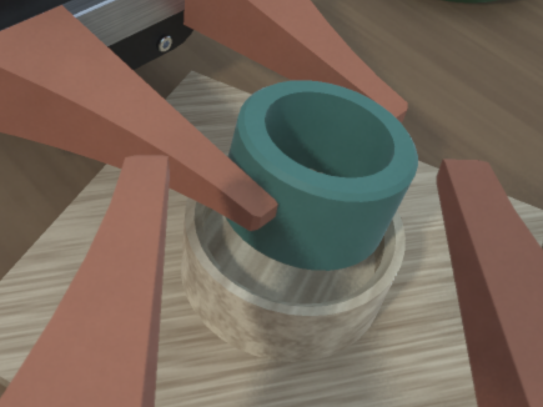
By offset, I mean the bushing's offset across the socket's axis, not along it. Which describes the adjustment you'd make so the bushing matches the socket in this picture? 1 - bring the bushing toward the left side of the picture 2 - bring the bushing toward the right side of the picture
1
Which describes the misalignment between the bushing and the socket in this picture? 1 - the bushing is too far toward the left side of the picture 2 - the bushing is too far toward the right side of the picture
2
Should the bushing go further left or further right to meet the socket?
left
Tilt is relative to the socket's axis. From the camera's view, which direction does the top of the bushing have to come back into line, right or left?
Left
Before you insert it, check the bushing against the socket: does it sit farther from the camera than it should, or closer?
Farther
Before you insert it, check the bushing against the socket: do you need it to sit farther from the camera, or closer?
Closer
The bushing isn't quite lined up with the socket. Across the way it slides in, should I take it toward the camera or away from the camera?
toward
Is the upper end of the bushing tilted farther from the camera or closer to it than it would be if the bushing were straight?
farther
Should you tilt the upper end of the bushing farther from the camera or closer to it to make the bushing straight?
closer
